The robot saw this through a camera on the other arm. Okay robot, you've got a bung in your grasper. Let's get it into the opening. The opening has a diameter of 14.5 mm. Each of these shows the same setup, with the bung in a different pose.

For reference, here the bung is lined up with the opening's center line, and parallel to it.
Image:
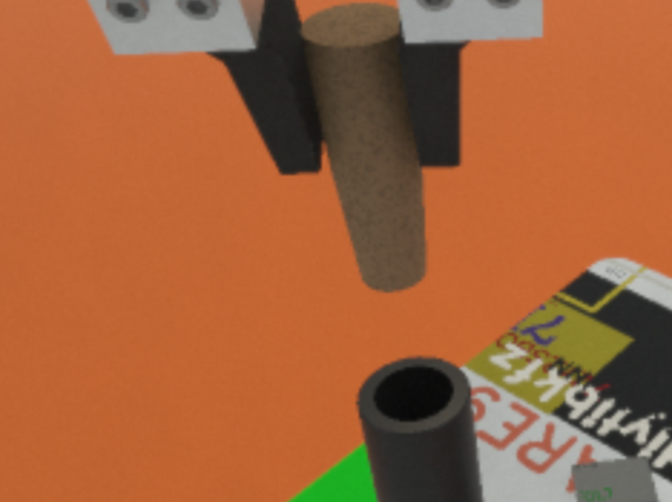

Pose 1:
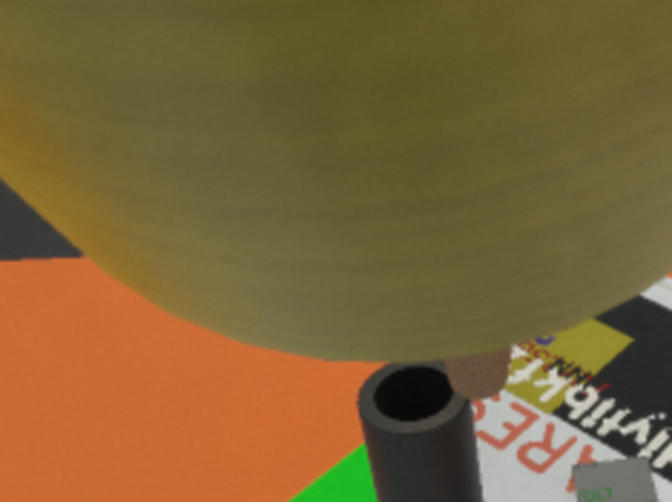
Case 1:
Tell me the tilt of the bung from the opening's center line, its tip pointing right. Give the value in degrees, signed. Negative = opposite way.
-2
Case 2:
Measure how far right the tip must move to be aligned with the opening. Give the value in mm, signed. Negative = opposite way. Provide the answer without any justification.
-12.0
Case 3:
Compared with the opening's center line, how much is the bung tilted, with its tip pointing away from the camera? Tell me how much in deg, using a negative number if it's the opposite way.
17
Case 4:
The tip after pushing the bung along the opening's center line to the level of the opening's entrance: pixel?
(479, 386)
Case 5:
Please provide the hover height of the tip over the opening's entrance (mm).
3.3 mm

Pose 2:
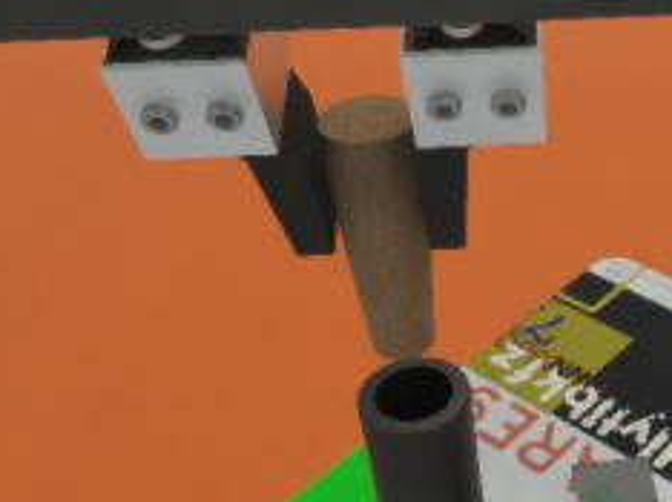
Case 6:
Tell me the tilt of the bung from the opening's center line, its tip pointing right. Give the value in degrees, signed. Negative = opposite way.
0
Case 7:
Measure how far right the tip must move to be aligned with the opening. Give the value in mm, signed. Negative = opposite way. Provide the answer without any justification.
0.2
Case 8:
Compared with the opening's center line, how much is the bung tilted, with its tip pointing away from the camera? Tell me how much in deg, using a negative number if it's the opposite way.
0
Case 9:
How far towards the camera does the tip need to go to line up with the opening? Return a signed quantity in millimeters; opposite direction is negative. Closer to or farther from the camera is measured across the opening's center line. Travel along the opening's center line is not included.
0.1
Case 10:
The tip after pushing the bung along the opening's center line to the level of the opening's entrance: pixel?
(412, 392)
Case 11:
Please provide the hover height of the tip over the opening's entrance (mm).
12.9 mm

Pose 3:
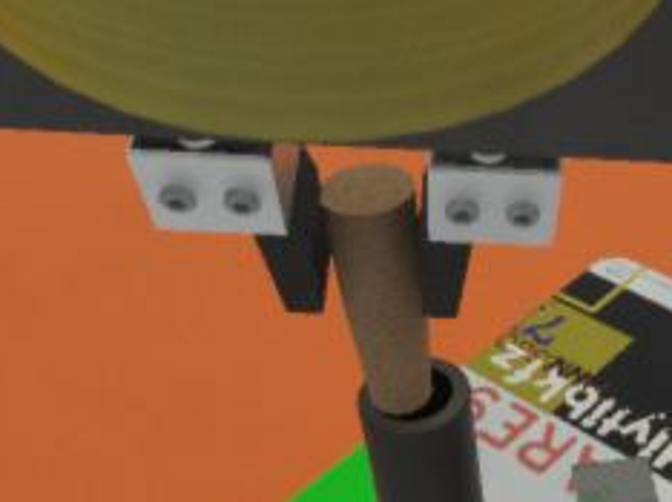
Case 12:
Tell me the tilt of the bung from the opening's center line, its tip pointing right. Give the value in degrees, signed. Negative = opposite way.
0
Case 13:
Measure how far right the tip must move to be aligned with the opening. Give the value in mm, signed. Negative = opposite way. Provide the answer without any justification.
2.1
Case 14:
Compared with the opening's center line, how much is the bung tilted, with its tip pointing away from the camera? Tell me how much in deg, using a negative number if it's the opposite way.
0
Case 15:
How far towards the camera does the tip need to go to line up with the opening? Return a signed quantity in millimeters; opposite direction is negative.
-0.8
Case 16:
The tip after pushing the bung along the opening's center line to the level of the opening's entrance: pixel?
(402, 398)
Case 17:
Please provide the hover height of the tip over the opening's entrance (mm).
1.4 mm

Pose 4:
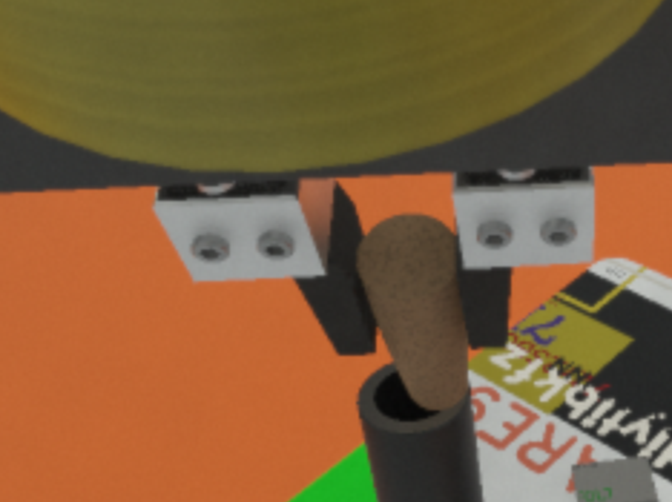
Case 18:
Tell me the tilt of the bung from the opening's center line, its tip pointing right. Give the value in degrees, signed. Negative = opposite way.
3
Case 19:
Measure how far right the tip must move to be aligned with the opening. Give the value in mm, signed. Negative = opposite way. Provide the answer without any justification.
-4.6
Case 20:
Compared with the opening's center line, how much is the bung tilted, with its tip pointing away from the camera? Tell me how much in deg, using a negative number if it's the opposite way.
22
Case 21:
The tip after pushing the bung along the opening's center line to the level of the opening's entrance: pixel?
(439, 392)
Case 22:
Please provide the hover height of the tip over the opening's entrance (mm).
2.4 mm
